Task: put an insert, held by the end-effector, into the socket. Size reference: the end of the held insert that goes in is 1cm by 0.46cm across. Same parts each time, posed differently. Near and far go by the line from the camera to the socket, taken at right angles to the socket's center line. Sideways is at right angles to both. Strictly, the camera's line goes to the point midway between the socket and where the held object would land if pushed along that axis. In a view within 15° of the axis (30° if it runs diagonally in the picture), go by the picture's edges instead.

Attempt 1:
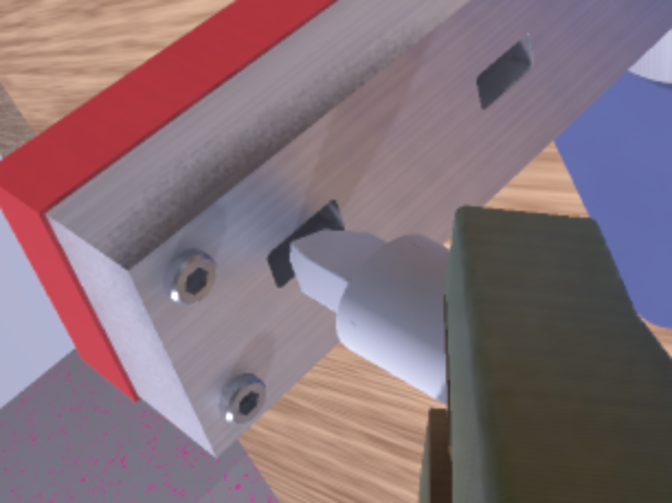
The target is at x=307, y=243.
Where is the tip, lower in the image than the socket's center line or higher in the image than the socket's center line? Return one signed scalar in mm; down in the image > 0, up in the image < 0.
0
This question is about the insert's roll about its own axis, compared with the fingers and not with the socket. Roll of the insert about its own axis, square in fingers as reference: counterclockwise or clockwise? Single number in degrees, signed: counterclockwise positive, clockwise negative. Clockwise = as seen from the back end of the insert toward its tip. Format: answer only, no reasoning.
0
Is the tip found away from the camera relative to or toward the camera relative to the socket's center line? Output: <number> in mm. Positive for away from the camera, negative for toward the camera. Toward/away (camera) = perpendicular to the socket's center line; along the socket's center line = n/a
0
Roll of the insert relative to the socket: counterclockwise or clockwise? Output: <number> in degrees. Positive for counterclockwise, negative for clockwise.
-24
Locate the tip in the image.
x=307, y=244
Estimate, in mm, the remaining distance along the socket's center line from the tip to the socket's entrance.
0 mm

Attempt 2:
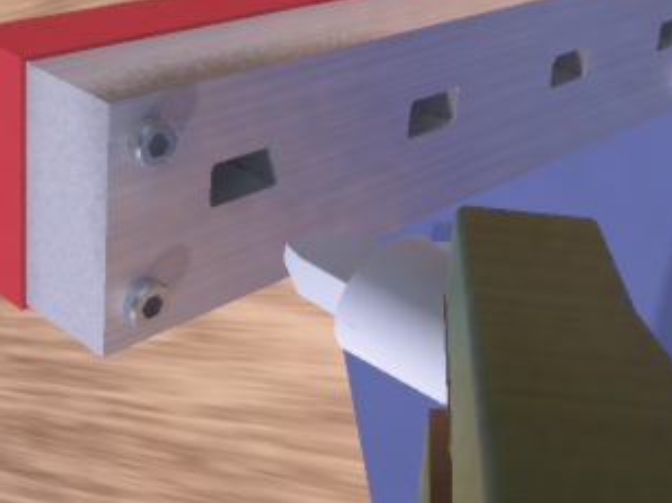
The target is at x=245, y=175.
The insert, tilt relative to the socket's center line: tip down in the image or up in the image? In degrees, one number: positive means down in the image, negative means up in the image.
-1
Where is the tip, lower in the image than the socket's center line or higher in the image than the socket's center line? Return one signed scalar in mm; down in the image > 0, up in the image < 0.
4
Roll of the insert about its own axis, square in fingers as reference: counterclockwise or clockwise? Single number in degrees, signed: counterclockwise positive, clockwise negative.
0
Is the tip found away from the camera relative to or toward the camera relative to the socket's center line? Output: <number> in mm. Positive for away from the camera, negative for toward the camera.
-1
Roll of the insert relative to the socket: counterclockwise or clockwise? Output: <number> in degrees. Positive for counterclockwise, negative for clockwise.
0
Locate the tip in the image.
x=301, y=245
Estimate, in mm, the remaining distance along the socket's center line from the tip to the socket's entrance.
14 mm

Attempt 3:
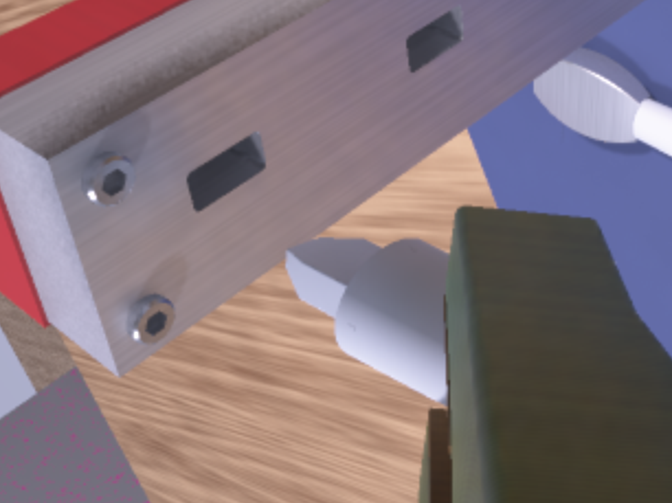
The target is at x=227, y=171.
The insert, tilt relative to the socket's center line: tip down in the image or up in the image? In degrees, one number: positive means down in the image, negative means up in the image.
2
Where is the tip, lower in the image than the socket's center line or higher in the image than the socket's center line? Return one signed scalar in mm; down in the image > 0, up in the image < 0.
4
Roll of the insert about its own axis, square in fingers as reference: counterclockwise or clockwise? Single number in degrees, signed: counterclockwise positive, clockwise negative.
-2
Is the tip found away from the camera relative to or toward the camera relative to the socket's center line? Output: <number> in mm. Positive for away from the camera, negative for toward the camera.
5
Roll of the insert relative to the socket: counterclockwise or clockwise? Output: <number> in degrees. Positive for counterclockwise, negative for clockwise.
-19
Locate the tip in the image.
x=302, y=252
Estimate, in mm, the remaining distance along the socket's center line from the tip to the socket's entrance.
12 mm

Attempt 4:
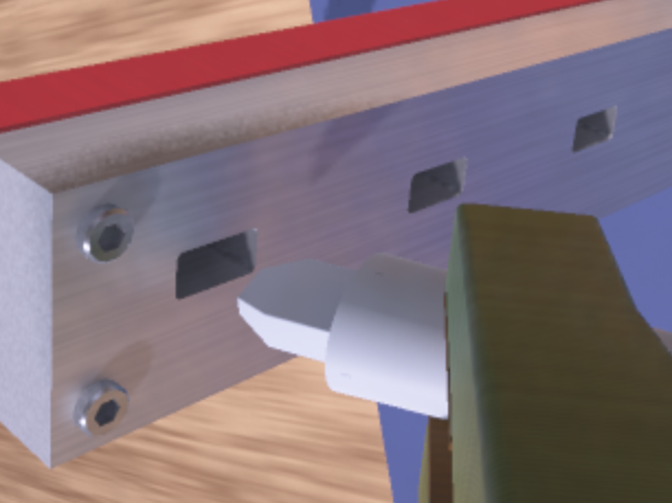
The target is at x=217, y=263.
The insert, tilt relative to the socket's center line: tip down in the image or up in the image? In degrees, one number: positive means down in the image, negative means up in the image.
16
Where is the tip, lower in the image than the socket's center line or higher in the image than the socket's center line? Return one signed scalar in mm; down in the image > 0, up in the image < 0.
1
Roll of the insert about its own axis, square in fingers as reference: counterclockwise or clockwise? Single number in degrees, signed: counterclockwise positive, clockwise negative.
13
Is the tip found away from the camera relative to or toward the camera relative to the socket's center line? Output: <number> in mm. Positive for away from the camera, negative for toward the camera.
1
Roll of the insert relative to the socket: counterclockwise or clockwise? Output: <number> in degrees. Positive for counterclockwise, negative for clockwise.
14
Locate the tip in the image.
x=250, y=291
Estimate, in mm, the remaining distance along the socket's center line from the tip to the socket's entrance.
5 mm

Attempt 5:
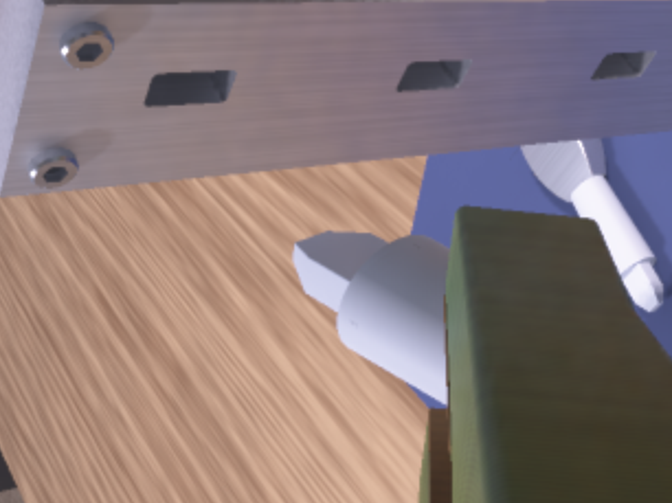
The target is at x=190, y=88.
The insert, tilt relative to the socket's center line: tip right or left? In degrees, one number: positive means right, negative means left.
-25
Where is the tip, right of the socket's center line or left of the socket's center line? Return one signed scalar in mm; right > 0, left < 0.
5
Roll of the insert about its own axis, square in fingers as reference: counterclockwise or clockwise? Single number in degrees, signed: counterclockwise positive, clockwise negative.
0
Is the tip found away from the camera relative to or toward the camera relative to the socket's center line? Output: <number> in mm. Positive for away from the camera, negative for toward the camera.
5
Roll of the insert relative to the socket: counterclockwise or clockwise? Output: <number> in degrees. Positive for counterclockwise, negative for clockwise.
0
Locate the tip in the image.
x=310, y=245
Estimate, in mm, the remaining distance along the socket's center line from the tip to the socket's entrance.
25 mm

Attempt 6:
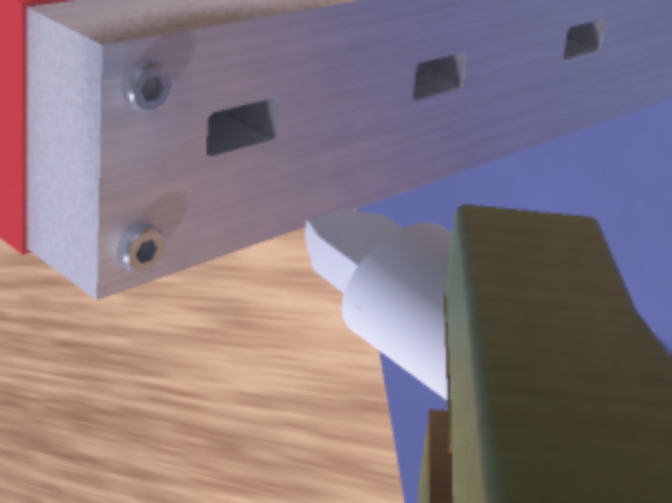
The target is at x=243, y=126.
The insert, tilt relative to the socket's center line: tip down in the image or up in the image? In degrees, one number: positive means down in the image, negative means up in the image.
-5
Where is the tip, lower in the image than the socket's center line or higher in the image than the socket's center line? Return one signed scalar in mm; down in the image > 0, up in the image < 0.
6
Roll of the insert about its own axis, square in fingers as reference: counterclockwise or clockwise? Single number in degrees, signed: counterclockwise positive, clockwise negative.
0
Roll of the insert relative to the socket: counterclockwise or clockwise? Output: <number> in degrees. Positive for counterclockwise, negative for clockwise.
0
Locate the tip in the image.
x=323, y=222
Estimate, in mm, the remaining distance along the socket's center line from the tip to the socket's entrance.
17 mm

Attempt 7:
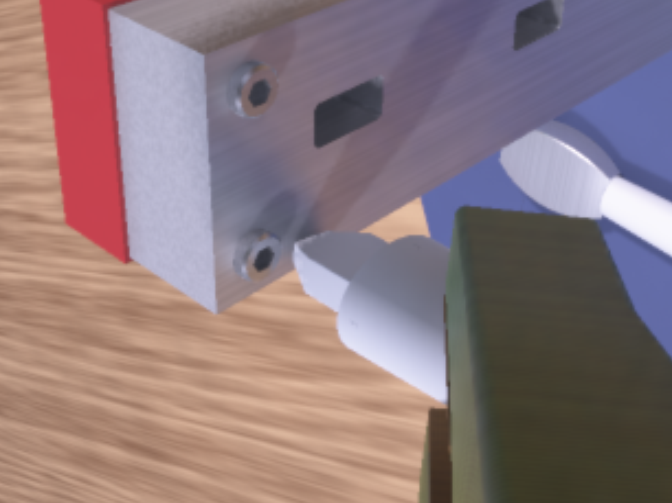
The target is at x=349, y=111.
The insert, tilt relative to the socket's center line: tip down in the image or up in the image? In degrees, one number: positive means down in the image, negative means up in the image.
0
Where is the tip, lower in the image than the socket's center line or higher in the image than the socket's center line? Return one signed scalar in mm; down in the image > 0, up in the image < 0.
16
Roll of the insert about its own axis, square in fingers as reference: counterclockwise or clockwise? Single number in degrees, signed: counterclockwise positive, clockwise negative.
0
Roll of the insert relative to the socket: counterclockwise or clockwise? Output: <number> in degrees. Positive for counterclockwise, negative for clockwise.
-8
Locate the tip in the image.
x=310, y=245
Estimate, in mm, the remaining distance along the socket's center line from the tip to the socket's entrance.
0 mm

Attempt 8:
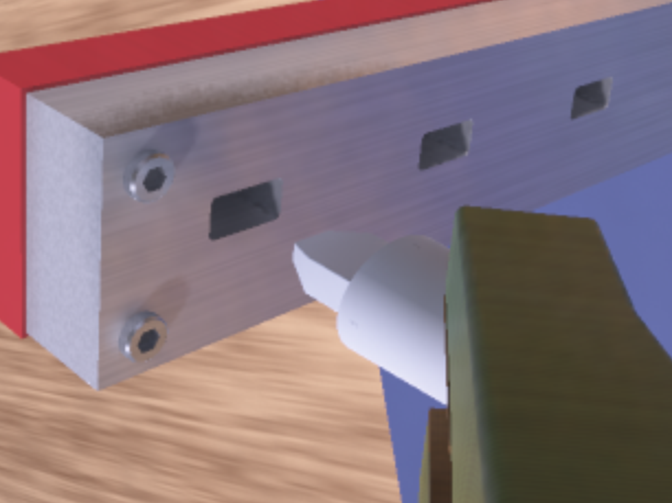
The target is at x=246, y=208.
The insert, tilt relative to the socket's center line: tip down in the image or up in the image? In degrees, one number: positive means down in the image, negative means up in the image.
0
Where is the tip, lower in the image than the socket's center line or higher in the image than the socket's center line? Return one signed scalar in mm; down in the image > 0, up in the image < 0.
0
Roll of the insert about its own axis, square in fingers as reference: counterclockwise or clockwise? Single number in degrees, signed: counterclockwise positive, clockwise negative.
0
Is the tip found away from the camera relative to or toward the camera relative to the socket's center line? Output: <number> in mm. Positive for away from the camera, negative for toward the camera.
0
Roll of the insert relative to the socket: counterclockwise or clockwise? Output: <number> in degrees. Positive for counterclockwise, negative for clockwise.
0
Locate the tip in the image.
x=310, y=245
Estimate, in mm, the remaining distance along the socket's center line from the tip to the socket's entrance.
12 mm
